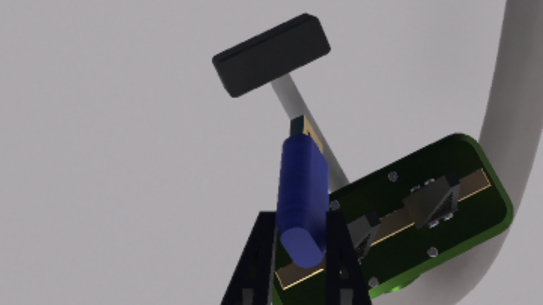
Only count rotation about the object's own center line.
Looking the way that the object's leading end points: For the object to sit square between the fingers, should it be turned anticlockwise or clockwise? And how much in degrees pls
26° clockwise
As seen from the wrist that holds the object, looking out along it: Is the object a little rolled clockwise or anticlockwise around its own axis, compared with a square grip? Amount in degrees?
26° anticlockwise
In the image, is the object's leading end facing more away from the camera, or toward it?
Away
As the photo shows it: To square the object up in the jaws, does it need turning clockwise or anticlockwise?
Clockwise
